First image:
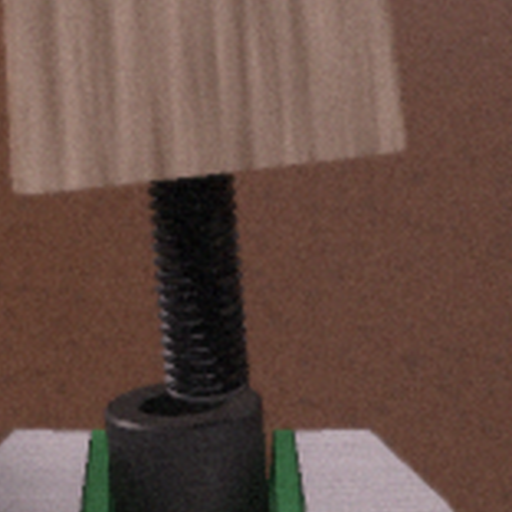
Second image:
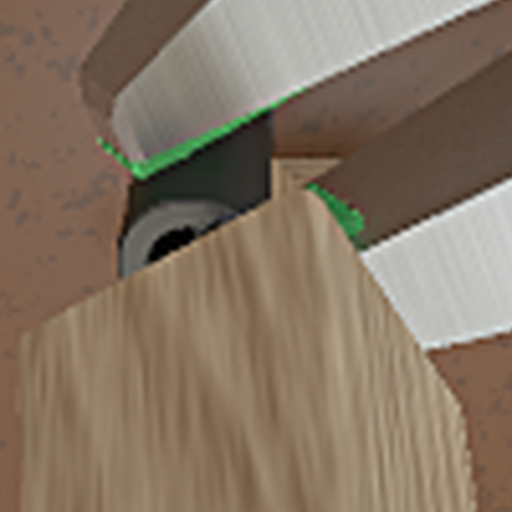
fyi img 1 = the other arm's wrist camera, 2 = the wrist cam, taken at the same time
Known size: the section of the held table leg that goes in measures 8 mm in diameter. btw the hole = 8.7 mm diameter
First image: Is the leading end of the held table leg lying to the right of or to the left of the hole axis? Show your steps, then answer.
Leading end at (208, 387), hole at (182, 401)
Gap along the axis ≈ 2.9 mm
Pushed straight in, it lands at (210, 417)
Its miss has a component of 26.6 px right
Scale that way ≈ 10.54 px/mm
Offset = 26.6 / 10.54 = 2.5 mm
So: right
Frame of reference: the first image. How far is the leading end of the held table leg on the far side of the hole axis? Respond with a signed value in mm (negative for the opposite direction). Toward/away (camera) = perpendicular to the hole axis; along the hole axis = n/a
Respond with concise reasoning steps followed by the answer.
The first image: leading end at (208, 387), hole at (182, 401)
The second image: leading end at (231, 244), hole at (190, 263)
Let g be the gap along the axis, d the offset away from the first image's camera, and s the offset to the right in the first image
s ≈ 2.5 mm
In the first image it looks 1.1 mm out along the axis: 0.95 g + 0.3 d = 1.1
In the second image it looks 3.8 mm across the axis (right is positive): -0.87 d - 0.49 s = 3.8
Solving: g = 3.0 mm, d = -5.8 mm
So: -5.8
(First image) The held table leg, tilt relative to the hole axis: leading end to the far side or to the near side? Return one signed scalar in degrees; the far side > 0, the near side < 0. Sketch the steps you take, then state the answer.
If it were straight, the held table leg would be seen about 73° from end-on
It's seen about 67° from end-on
Its tail end leans 73 - 67 = 6° to the near side, so its leading end points to the far side
So: +6
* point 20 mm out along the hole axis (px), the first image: (164, 199)
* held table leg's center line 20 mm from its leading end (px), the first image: (190, 174)
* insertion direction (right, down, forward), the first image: [0.08, 1.00, 0.03]
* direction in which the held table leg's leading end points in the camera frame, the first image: [0.08, 0.99, 0.14]
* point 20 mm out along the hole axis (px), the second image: (176, 387)
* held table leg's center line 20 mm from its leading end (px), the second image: (242, 363)
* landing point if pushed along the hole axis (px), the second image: (232, 227)
